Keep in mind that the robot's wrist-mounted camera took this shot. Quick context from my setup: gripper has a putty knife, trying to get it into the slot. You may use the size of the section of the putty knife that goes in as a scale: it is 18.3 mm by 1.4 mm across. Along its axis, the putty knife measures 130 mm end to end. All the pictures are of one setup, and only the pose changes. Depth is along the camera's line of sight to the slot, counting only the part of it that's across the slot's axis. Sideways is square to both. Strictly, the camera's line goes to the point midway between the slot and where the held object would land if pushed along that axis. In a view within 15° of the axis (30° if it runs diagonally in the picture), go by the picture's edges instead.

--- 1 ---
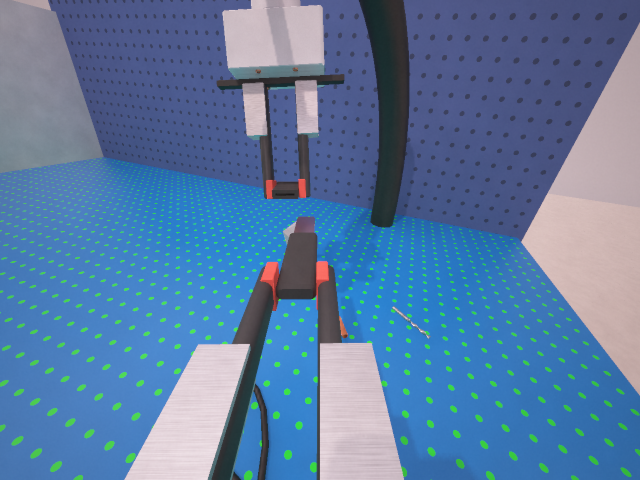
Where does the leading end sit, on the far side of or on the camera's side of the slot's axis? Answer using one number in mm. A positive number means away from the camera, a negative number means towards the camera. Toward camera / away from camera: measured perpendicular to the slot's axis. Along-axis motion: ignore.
13.8
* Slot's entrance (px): (285, 194)
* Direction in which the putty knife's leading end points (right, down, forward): [0.00, -0.42, 0.91]

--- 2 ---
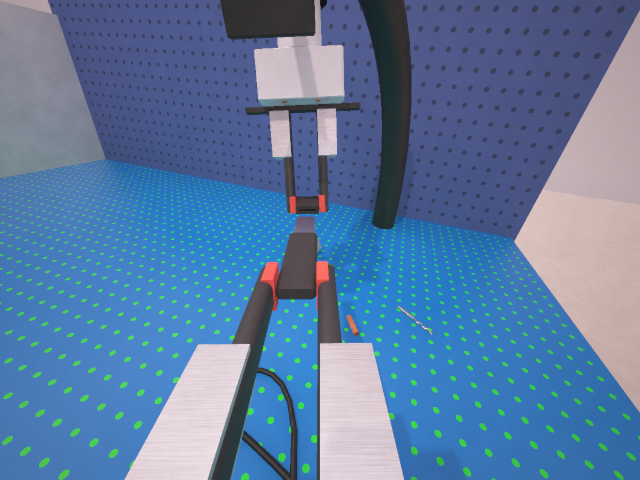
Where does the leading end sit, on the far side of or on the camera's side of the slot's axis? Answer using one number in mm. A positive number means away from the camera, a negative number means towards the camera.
0.0
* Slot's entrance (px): (307, 209)
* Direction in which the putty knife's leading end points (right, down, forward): [0.00, -0.42, 0.91]

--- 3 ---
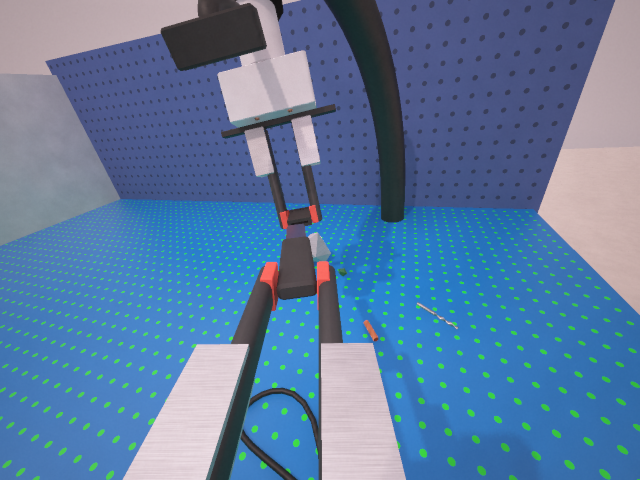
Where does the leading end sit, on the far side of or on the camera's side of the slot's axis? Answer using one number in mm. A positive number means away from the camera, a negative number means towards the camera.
-0.9
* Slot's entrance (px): (299, 223)
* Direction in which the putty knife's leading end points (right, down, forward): [-0.10, -0.35, 0.93]

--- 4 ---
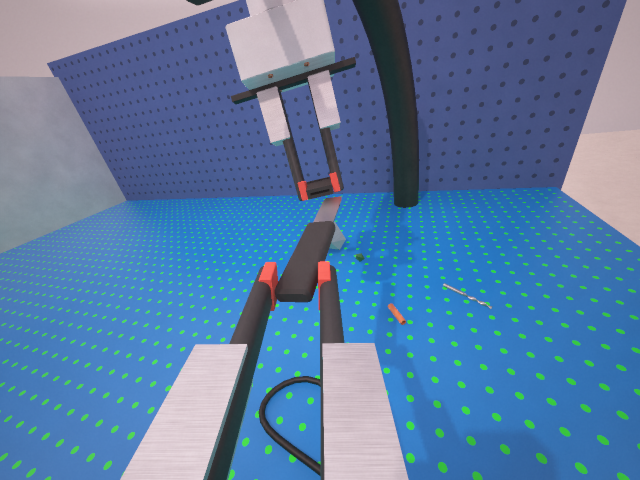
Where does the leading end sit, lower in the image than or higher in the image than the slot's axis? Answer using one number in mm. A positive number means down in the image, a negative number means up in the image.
4.4
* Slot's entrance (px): (319, 192)
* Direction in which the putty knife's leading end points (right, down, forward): [0.23, -0.58, 0.78]

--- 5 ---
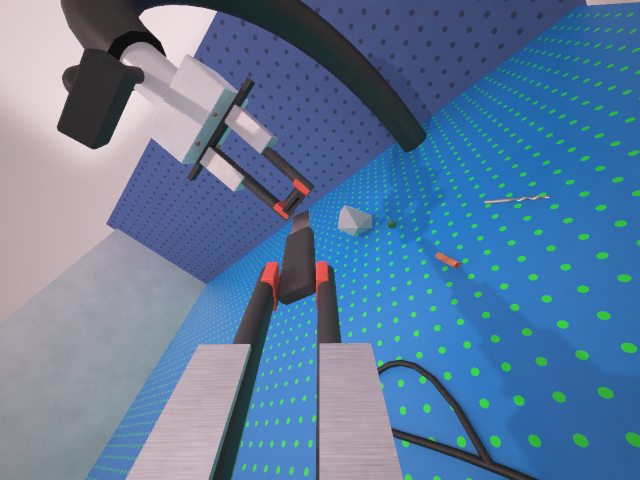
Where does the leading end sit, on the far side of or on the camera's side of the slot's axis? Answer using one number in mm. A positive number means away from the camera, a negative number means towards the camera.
6.5
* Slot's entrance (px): (293, 204)
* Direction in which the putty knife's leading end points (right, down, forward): [-0.04, -0.46, 0.89]

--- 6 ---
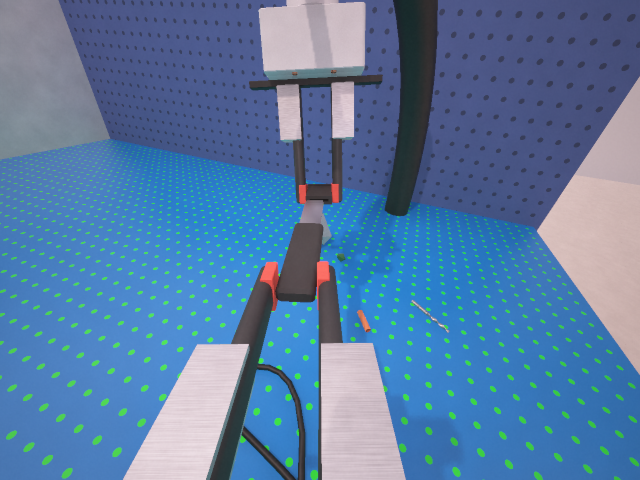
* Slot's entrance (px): (318, 200)
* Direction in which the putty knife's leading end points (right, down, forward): [0.07, -0.56, 0.82]

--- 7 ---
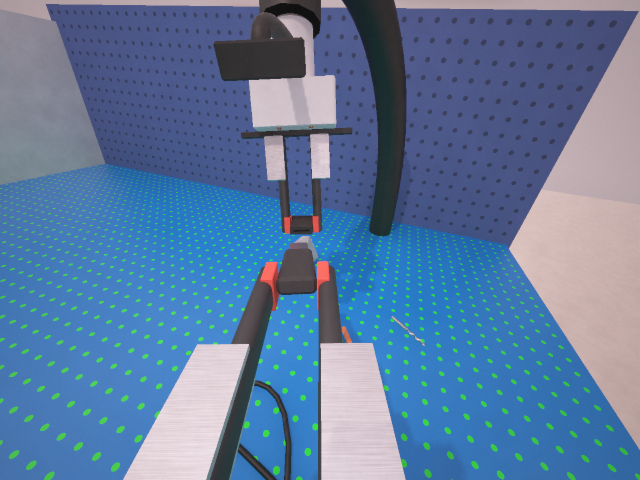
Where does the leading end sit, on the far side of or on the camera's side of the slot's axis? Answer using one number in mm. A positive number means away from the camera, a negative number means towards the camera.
3.4
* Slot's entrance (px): (301, 230)
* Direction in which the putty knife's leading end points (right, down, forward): [-0.07, -0.18, 0.98]
